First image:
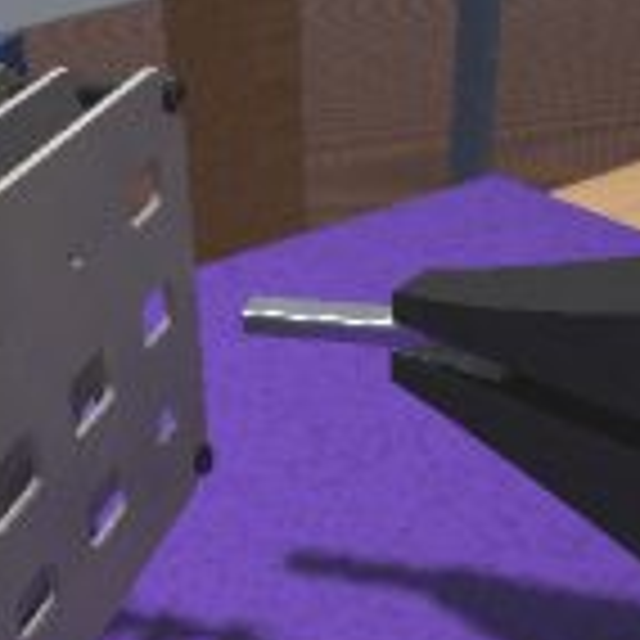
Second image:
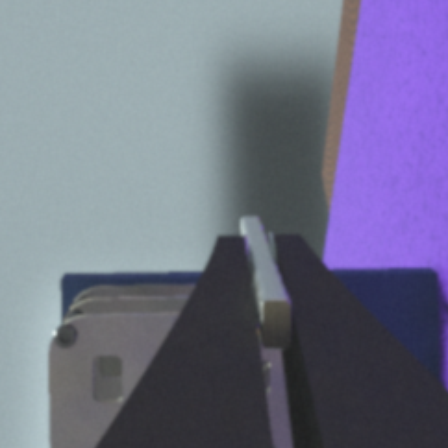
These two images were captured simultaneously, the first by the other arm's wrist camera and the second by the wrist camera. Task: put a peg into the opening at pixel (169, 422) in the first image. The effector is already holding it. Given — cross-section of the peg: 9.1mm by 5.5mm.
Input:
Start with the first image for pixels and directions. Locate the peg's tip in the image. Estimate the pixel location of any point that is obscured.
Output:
(248, 314)

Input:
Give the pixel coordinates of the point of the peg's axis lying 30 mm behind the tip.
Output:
(386, 326)

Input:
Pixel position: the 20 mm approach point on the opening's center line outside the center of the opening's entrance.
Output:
(268, 434)

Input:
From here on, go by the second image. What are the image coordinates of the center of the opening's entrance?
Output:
(259, 376)

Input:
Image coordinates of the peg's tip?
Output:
(250, 231)

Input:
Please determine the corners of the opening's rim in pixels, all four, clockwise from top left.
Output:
(248, 360), (270, 359), (270, 393), (249, 393)

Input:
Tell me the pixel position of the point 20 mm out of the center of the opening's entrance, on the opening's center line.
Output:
(265, 407)

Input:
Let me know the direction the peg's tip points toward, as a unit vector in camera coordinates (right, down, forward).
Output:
[0.00, 0.00, 1.00]

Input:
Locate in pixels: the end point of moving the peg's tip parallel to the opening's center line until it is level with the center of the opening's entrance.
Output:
(250, 230)

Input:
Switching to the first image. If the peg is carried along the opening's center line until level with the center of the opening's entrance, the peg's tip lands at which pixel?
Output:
(242, 314)

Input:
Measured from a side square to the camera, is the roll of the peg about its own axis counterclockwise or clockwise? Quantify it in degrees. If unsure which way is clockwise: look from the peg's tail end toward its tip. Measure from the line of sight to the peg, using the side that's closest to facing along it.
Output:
Unclear from this view: probably between 19° counterclockwise and 68° counterclockwise. A closer look or another angle would help.

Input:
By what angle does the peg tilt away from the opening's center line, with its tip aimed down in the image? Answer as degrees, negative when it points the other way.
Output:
0

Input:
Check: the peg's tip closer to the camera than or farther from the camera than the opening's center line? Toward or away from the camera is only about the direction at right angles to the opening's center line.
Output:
farther

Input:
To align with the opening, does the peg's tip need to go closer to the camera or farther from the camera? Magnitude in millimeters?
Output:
closer, 36.9 mm

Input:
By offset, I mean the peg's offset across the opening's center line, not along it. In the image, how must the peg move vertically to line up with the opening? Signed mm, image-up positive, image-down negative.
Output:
-22.9 mm

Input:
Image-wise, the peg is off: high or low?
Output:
High
